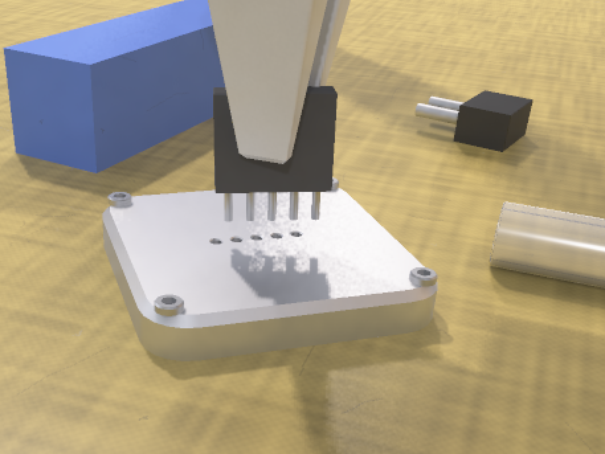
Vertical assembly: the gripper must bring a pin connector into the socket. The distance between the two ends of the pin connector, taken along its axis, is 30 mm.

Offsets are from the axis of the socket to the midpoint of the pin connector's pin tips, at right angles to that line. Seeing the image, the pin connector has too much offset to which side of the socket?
The right

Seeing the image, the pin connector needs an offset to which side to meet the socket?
The left

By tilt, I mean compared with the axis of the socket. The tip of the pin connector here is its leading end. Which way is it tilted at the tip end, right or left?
right

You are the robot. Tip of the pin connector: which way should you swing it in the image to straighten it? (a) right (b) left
b

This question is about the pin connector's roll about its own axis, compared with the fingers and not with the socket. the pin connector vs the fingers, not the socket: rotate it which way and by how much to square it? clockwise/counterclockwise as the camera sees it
clockwise, 23°

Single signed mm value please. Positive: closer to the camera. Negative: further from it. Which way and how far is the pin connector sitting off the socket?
3

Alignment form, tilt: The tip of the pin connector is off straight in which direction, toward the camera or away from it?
The tip is off straight by 2° toward the camera.

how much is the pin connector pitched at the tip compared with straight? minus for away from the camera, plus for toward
+2°

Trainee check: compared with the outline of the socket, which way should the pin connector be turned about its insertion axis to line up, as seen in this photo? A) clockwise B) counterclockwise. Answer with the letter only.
B

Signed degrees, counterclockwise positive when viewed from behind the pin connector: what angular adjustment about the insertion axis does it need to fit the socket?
+14
